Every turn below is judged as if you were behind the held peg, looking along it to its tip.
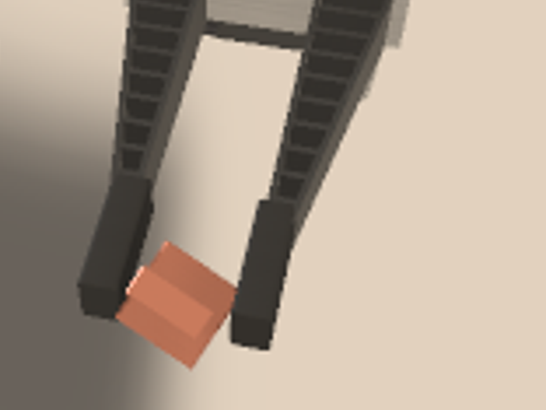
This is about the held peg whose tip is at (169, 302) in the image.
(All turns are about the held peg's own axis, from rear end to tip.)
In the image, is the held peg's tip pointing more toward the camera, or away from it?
Toward

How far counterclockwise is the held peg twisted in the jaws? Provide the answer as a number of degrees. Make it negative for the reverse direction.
23
